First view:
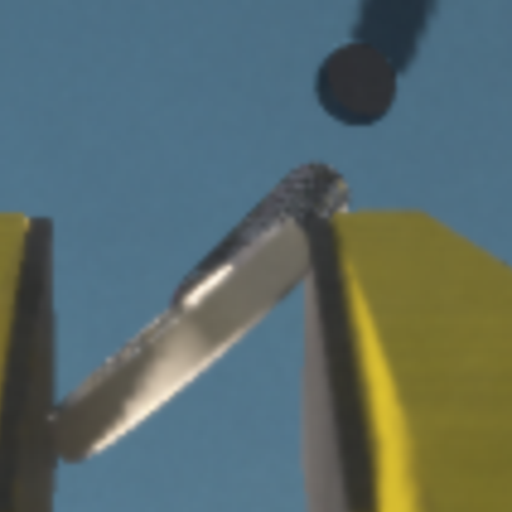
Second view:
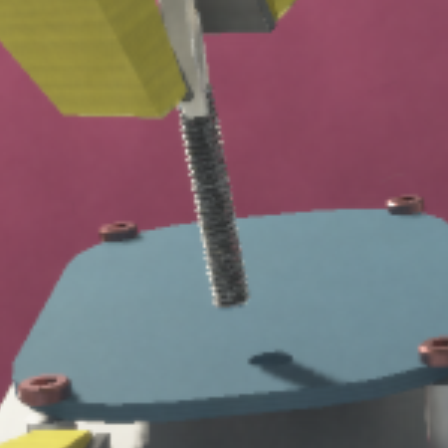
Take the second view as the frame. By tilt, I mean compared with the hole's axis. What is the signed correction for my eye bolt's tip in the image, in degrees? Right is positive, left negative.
-3°
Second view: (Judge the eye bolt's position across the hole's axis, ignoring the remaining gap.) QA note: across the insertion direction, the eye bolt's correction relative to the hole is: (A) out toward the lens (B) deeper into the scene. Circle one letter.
A
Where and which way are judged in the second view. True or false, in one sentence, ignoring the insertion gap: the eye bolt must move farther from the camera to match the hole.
False, it must not move farther from the camera.
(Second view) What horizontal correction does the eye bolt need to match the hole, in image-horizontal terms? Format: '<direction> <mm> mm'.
right 3.3 mm
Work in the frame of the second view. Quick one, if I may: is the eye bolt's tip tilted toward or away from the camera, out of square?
Away
